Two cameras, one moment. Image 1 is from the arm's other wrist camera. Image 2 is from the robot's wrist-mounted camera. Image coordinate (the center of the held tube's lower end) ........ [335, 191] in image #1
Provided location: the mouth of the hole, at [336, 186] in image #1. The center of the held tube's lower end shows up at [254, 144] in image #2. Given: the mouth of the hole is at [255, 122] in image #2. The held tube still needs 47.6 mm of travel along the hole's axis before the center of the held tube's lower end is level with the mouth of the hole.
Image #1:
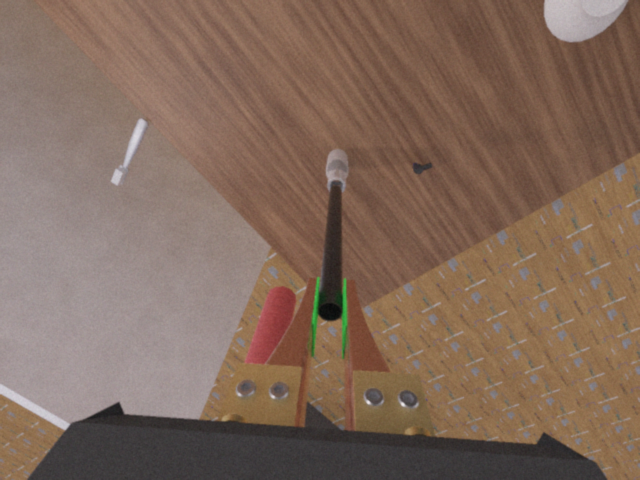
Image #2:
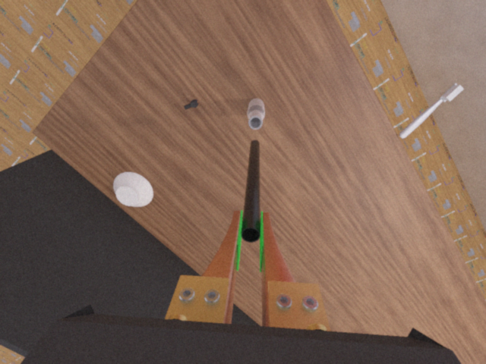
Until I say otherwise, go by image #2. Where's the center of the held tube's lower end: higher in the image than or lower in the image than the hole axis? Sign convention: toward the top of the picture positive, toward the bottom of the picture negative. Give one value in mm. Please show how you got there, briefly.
Tip at [254, 144], hole at [255, 122]
Gap along the axis ≈ 47.6 mm
Pushed straight in, it lands at [255, 131]
Its miss has a component of 9.0 px toward the bottom of the picture
Scale that way ≈ 0.82 px/mm
Offset = 9.0 / 0.82 = 11.0 mm
Answer: -11.0
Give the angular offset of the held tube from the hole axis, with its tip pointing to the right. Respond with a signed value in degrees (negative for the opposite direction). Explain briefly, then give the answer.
Tip at [254, 144]
50 mm back along its center line: [254, 162]
If it were straight, that would be at [254, 162]
The difference has a component of 0.0 px to the right
At about 1.17 px/mm, that's 0.0 / 1.17 = 0.0 mm
Its rear end leans asin(0.0 / 50) = 0° that way
Answer: 0
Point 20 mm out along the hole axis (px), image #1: [336, 193]
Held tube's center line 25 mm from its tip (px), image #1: [335, 202]
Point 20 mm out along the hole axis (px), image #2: [255, 127]
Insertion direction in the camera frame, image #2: [0.06, -0.46, 0.89]
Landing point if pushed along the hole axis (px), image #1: [336, 175]
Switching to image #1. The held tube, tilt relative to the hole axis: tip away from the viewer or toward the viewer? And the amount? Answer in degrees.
0 degrees
